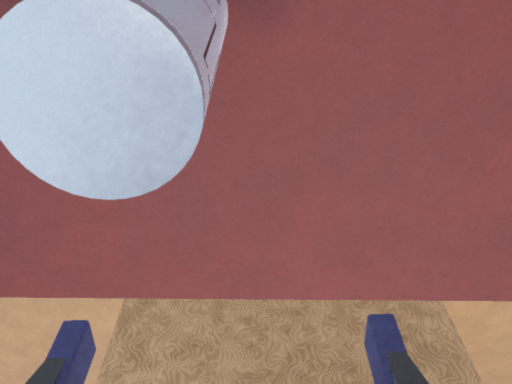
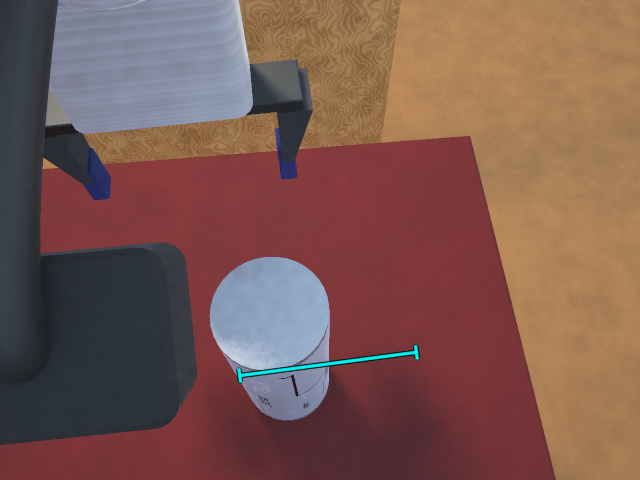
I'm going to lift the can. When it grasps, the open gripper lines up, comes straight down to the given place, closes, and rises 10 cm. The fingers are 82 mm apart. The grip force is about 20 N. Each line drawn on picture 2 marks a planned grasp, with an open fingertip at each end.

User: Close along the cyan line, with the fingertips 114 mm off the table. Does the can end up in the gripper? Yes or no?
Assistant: No
